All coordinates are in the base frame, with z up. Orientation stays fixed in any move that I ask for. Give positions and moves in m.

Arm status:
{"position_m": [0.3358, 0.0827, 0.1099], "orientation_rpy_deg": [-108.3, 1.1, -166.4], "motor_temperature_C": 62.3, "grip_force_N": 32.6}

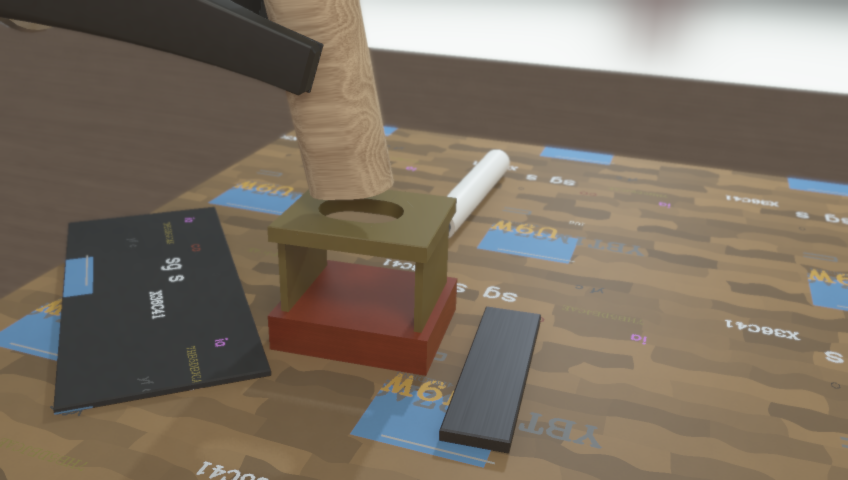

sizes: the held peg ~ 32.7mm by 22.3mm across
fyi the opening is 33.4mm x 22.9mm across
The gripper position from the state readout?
[0.3358, 0.0827, 0.1099]
